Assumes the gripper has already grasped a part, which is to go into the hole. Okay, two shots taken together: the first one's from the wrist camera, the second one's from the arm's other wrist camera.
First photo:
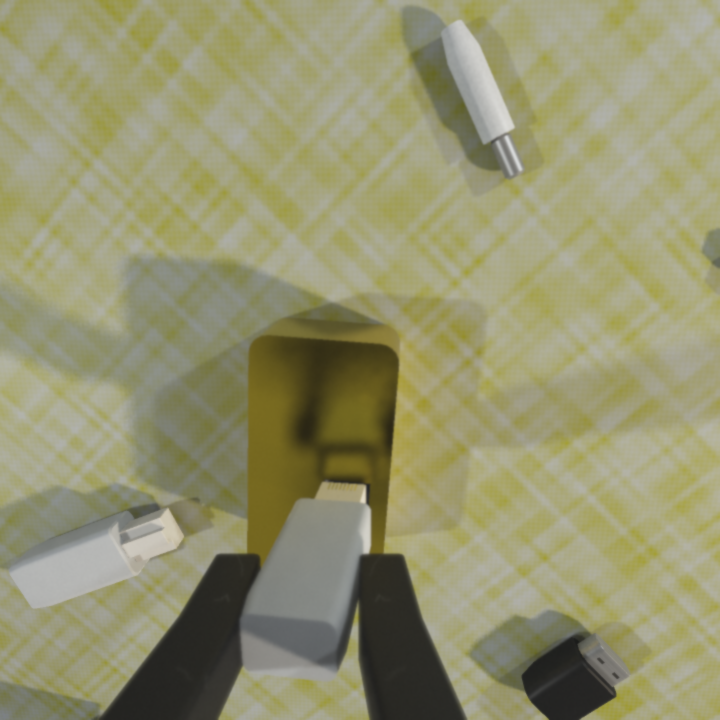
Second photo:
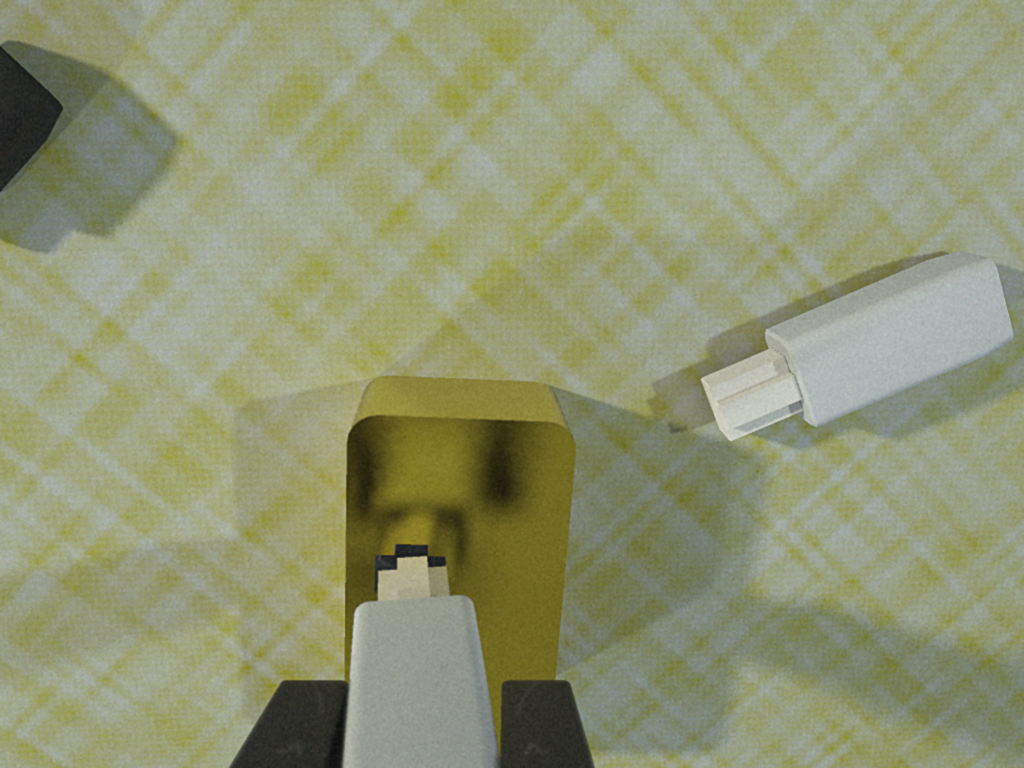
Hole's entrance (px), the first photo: [346, 493]
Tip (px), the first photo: [344, 494]
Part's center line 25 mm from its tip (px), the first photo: [324, 548]
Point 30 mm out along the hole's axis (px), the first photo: [332, 562]
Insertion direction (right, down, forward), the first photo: [0.07, -0.26, 0.96]
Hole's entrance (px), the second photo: [410, 574]
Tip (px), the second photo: [413, 584]
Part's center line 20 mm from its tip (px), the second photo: [416, 653]
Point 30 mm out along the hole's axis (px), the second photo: [400, 680]
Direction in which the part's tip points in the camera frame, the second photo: [-0.14, -0.29, 0.95]
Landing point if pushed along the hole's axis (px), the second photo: [413, 579]
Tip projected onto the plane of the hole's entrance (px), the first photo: [344, 490]

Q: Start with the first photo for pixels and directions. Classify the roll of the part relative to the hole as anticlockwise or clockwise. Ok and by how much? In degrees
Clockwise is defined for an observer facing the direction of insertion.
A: 3.6° anticlockwise

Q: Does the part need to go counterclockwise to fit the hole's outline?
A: No

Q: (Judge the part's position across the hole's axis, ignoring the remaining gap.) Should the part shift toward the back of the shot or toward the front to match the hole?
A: Toward the back

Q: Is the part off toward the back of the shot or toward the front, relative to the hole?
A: Toward the front
